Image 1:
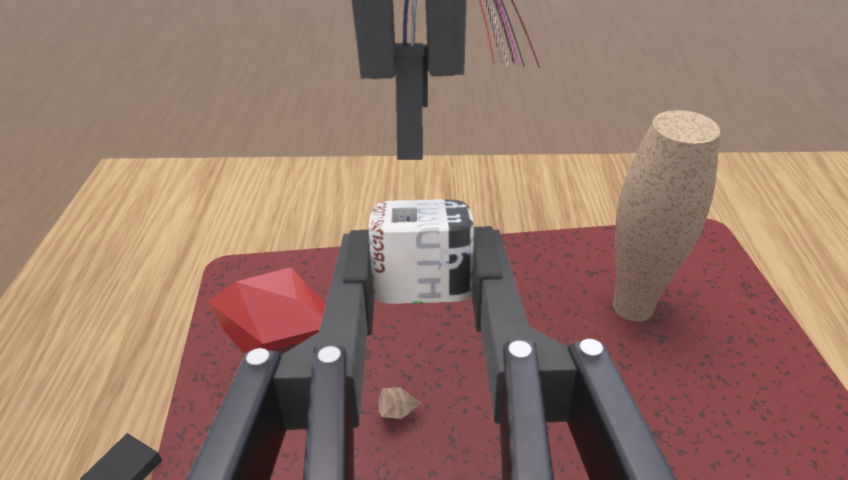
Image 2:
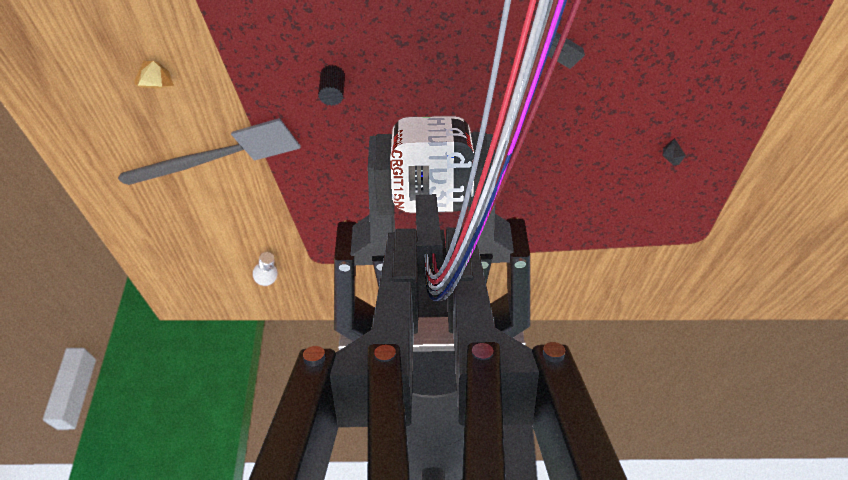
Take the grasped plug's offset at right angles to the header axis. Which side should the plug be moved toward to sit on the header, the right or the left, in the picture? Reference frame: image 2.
left
